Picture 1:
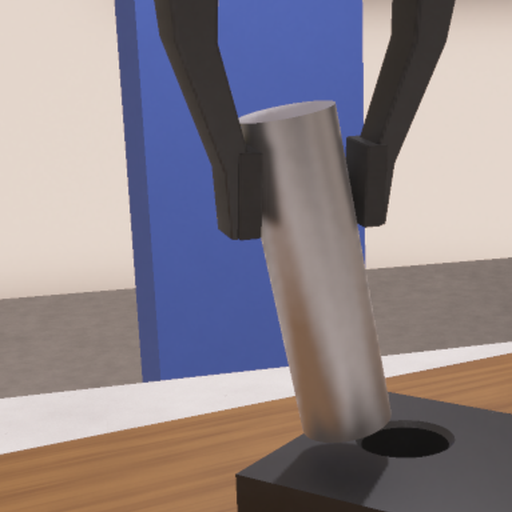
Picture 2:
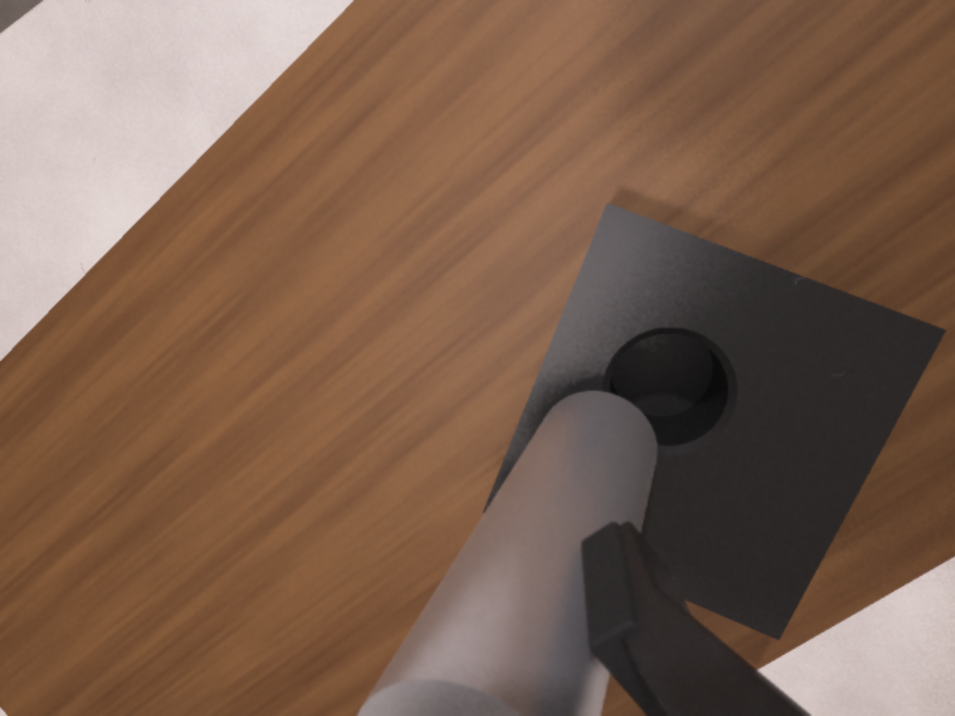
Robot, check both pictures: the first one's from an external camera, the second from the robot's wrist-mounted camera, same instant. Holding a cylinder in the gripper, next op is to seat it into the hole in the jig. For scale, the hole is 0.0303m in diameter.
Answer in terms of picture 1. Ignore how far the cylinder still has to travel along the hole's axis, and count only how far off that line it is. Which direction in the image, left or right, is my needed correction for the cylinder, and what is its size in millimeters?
Right, 20 mm

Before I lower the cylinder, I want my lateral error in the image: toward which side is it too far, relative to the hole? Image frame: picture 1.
The left.

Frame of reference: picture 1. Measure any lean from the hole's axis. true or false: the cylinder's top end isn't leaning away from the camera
true

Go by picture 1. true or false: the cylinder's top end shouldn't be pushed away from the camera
false

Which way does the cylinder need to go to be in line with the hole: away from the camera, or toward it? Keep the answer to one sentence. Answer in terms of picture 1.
It needs to go away from the camera.

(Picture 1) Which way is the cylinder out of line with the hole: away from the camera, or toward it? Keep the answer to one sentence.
It is out of line toward the camera.

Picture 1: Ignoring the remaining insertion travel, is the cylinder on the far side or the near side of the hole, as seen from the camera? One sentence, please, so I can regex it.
It is on the near side.

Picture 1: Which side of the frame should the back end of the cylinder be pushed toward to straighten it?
Right

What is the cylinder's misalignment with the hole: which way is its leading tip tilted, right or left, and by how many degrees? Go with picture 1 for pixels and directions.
Right, 9 degrees

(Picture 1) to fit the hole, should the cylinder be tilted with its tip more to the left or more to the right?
left
